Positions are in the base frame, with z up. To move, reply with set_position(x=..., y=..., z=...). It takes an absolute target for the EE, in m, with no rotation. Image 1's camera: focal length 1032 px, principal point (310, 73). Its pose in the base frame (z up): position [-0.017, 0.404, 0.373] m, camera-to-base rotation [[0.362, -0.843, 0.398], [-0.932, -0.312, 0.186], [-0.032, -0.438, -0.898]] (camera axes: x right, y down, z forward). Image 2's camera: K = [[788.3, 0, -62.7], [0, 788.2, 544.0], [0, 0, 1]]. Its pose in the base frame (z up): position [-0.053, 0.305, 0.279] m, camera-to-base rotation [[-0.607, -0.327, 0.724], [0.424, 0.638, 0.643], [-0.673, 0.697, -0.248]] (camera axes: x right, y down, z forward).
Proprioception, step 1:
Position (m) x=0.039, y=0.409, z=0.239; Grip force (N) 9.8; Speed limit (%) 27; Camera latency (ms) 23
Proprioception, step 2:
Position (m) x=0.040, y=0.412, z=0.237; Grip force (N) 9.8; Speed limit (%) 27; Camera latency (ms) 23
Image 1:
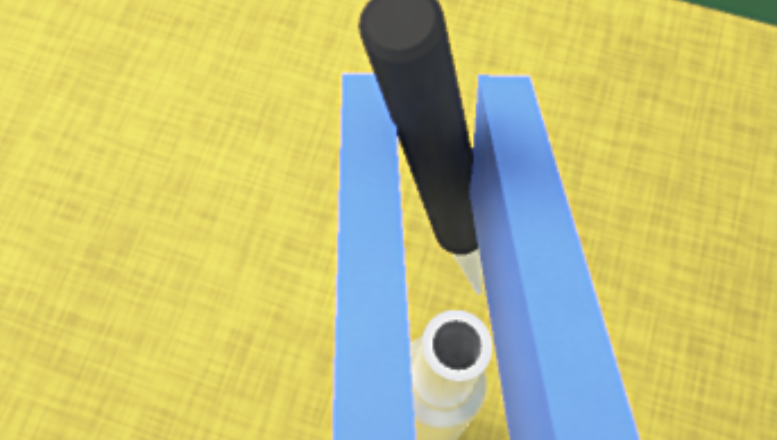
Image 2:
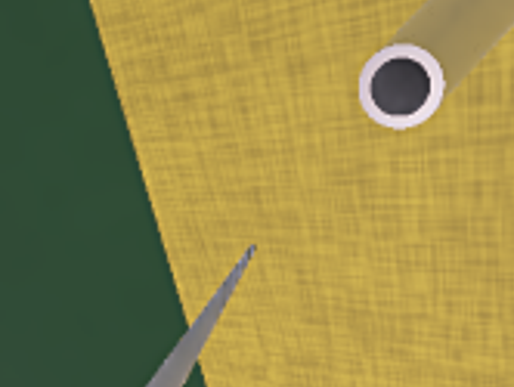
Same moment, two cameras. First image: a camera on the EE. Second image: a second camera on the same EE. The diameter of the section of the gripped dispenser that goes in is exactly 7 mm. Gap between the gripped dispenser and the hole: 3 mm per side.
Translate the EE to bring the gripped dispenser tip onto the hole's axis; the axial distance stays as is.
set_position(x=0.040, y=0.411, z=0.237)

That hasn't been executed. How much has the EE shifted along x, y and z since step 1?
x=0.001, y=0.003, z=-0.002

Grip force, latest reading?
9.8 N

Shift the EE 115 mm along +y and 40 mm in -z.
set_position(x=0.040, y=0.527, z=0.197)
